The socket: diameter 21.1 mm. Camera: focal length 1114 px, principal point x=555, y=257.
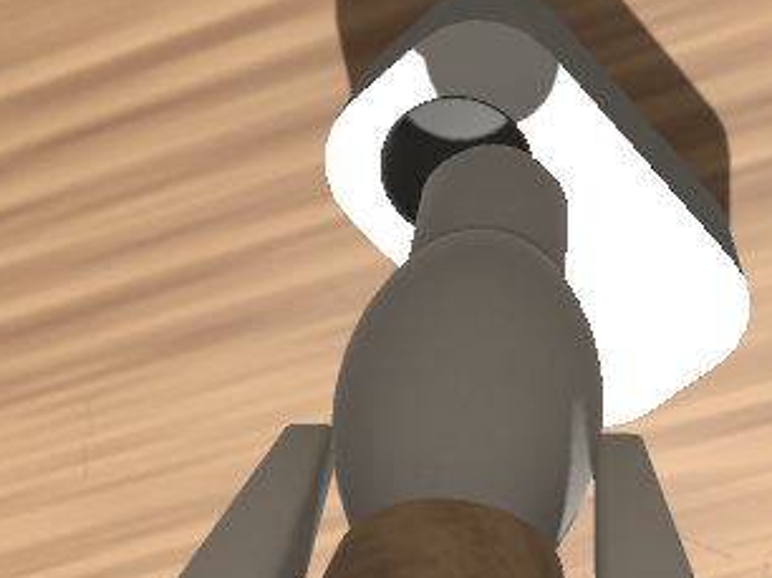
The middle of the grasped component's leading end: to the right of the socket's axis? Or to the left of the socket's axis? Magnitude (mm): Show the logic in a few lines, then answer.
Tip at x=496, y=195, socket at x=457, y=170
Gap along the axis ≈ 17.9 mm
Pushed straight in, it lands at x=504, y=147
Its miss has a component of 41.2 px right
Scale that way ≈ 7.04 px/mm
Offset = 41.2 / 7.04 = 5.9 mm
So: Right, 5.9 mm
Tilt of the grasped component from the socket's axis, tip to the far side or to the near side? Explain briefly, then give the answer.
Tip at x=496, y=195
50 mm back along its center line: x=457, y=506
If it were straight, that would be at x=458, y=417
The difference has a component of 95.4 px to the far side
At about 9.16 px/mm, that's 95.4 / 9.16 = 10.4 mm
Its back end leans asin(10.4 / 50) = 12° that way, so its tip points to the near side
So: Near side
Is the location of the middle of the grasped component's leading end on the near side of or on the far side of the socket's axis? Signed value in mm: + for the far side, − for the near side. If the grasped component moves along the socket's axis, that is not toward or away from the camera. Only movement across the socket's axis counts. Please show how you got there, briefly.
Tip at x=496, y=195, socket at x=457, y=170
Gap along the axis ≈ 17.9 mm
Pushed straight in, it lands at x=504, y=147
Its miss has a component of 33.6 px to the near side
Scale that way ≈ 6.56 px/mm
Offset = 33.6 / 6.56 = 5.1 mm
So: -5.1
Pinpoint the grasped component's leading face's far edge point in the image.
x=484, y=242
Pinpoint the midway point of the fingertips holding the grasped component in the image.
x=464, y=444
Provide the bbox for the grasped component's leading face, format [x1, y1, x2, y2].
[436, 144, 556, 243]
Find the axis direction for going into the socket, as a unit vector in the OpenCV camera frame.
[0.02, -0.44, 0.90]
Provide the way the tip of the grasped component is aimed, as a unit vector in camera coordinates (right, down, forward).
[0.03, -0.62, 0.79]
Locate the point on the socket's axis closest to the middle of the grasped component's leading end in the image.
x=443, y=221
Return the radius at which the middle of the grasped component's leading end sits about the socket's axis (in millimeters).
7.8 mm
